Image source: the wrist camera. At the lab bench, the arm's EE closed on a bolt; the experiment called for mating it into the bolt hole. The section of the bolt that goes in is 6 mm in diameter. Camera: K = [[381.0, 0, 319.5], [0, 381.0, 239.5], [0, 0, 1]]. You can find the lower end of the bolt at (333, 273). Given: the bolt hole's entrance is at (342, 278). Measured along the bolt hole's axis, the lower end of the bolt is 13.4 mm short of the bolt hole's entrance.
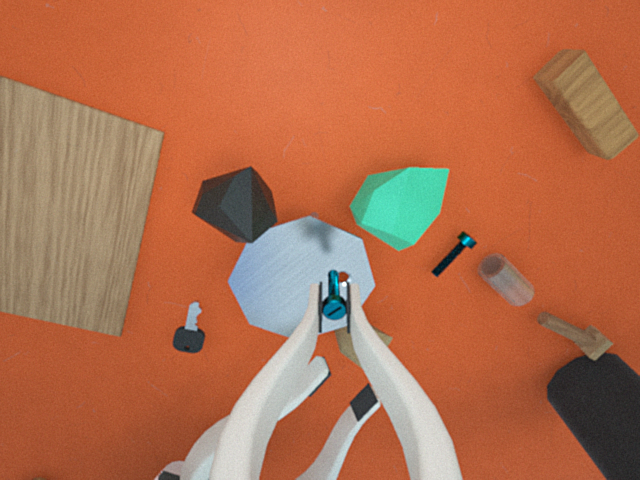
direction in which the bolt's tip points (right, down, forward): [0.01, -0.45, 0.89]
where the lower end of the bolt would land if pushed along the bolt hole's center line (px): (330, 261)
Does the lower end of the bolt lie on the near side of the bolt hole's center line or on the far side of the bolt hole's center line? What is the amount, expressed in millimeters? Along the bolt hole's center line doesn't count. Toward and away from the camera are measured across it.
13.4 mm to the near side
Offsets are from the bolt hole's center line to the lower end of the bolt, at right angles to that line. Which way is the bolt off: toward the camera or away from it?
Toward the camera, 13.4 mm.
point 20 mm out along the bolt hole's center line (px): (348, 298)
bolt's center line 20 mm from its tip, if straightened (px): (338, 296)
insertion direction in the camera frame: [-0.09, -0.46, 0.88]
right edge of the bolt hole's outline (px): (349, 276)
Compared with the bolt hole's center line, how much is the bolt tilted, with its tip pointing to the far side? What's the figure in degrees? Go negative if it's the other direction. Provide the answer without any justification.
1.8
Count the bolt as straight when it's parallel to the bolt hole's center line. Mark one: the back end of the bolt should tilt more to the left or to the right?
right
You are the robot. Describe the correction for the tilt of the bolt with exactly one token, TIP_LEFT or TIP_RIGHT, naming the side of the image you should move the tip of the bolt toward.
TIP_LEFT
